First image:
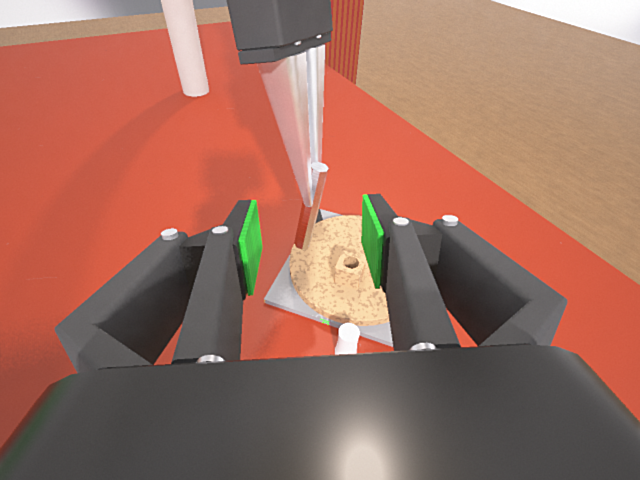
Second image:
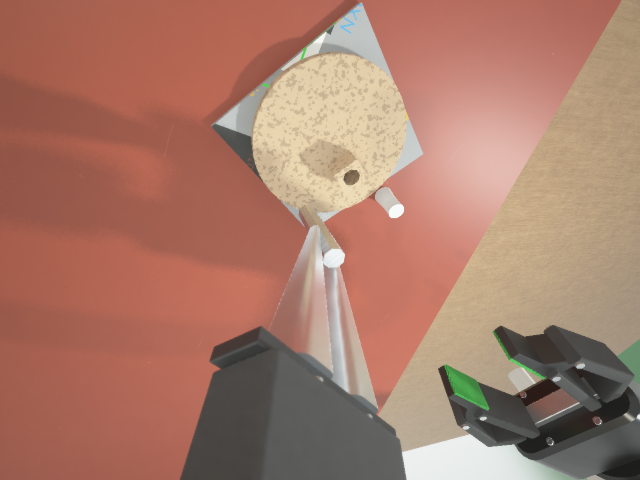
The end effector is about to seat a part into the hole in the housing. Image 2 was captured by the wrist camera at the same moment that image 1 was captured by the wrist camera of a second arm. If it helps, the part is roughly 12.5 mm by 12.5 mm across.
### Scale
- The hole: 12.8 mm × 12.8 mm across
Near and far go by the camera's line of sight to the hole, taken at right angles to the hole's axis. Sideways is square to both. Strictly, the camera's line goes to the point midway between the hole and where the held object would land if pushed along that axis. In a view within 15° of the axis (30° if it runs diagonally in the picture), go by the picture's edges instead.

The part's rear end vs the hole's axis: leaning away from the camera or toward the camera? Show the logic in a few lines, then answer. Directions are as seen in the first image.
If it were straight, the part would be seen about 43° from end-on
It's seen about 50° from end-on
Its rear end leans 50 - 43 = 7° away from the camera, so its tip points toward the camera
So: Away

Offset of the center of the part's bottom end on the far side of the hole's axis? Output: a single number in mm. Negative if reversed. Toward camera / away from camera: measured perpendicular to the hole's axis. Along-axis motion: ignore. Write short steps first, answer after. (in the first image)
The first image: tip at x=301, y=244, hole at x=351, y=262
The second image: tip at x=306, y=212, hole at x=351, y=177
Let g be the gap along the axis, d the offset away from the first image's camera, and s the offset to the right in the first image
s ≈ -41.6 mm
In the first image it looks 8.6 mm out along the axis: 0.65 g + 0.75 d + 0.08 s = 8.6
In the second image it looks 0.7 mm out along the axis: 0.55 g - 0.81 d - 0.22 s = 0.7
Solving: g = 3.5 mm, d = 12.8 mm
So: 12.8

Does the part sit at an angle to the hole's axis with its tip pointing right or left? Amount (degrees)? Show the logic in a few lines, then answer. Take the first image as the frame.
Tip at x=301, y=244
50 mm back along its center line: x=313, y=194
If it were straight, that would be at x=301, y=198
The difference has a component of 11.1 px right
At about 1.35 px/mm, that's 11.1 / 1.35 = 8.2 mm
Its rear end leans asin(8.2 / 50) = 9° that way, so its tip points left
So: Left, 9 degrees
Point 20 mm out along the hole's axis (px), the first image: x=353, y=245
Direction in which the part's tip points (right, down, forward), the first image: [-0.20, 0.75, 0.63]
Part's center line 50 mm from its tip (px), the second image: x=323, y=240
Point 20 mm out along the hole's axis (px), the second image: x=360, y=190
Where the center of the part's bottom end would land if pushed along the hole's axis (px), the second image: x=305, y=209
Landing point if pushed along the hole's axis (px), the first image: x=302, y=247

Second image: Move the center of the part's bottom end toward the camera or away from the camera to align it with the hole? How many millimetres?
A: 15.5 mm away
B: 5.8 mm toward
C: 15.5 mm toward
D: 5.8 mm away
B

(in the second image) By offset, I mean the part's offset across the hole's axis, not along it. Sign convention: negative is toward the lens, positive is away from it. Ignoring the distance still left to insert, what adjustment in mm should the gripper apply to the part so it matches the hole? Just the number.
-5.8

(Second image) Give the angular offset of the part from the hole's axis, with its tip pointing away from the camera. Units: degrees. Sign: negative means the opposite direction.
10
